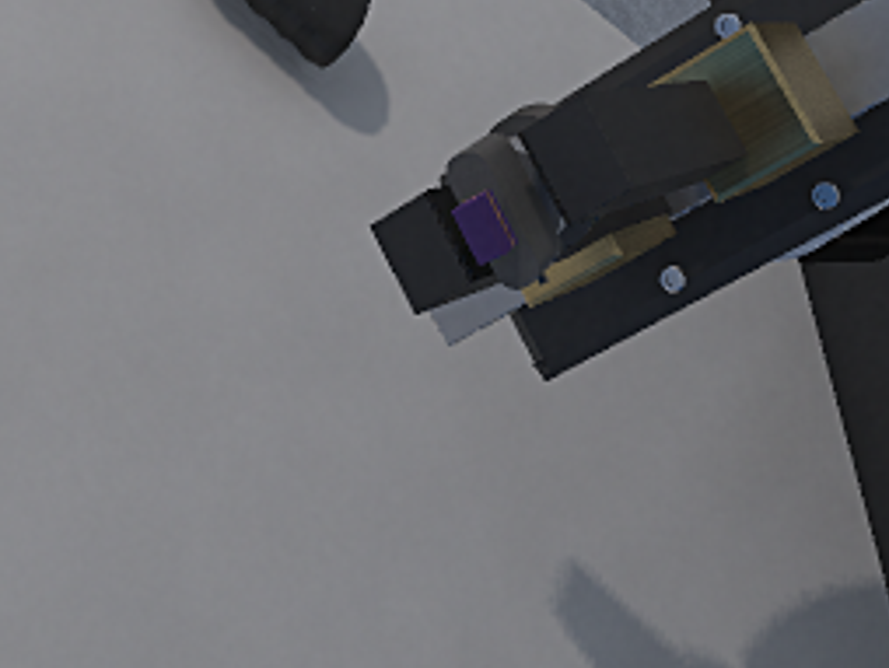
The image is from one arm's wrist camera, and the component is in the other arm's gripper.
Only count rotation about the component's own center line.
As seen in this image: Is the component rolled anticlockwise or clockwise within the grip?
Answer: Clockwise
